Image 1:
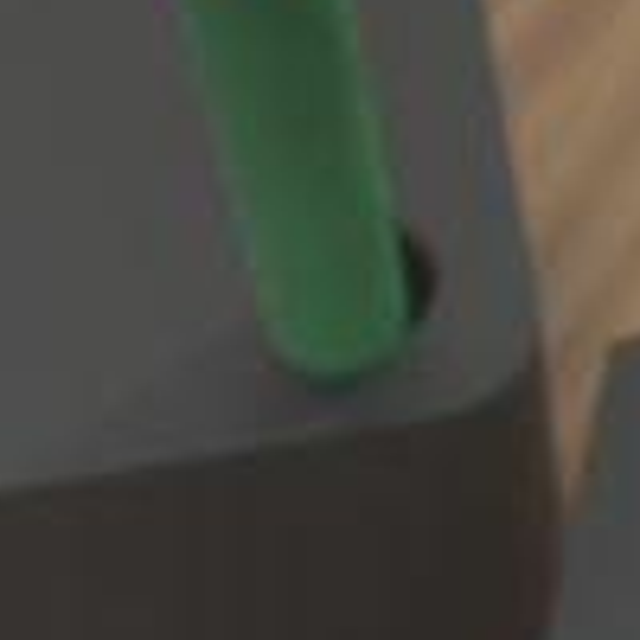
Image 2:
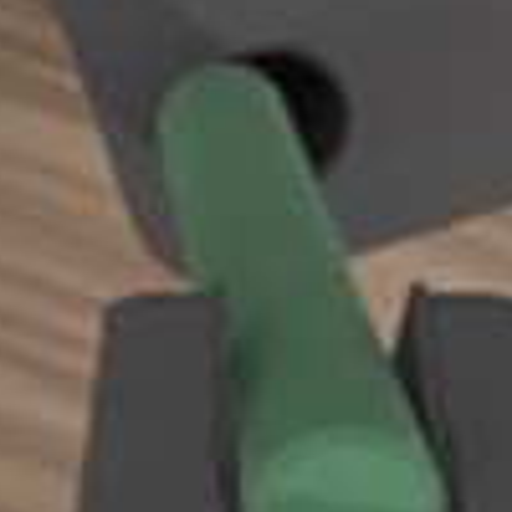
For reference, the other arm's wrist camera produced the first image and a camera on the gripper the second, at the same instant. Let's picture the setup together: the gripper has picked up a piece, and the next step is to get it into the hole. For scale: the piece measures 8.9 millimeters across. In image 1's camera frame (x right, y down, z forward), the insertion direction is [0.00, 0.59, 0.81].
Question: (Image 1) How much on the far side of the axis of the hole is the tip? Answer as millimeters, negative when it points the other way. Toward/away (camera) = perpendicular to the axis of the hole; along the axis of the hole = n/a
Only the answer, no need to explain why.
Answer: -3

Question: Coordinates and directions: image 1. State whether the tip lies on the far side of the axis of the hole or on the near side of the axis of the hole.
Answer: Near side

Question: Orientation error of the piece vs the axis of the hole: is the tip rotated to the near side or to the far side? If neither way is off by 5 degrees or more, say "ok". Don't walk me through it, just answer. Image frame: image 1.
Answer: ok

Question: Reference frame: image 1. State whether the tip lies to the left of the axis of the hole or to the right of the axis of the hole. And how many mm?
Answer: Left, 2 mm
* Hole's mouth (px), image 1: [354, 280]
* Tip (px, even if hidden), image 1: [339, 322]
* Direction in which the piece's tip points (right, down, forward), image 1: [-0.02, 0.60, 0.80]
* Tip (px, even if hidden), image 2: [220, 122]
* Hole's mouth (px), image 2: [270, 122]
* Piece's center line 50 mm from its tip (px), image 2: [312, 413]
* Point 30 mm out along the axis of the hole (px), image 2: [322, 266]
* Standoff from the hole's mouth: 0 mm
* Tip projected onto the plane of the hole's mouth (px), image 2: [220, 121]
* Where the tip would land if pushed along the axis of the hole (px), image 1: [340, 323]

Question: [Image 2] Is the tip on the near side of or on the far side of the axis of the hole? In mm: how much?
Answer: Near side, 1 mm

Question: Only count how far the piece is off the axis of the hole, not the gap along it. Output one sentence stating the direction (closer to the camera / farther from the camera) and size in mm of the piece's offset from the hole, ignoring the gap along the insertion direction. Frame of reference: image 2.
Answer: The piece is 1 mm closer to the camera.
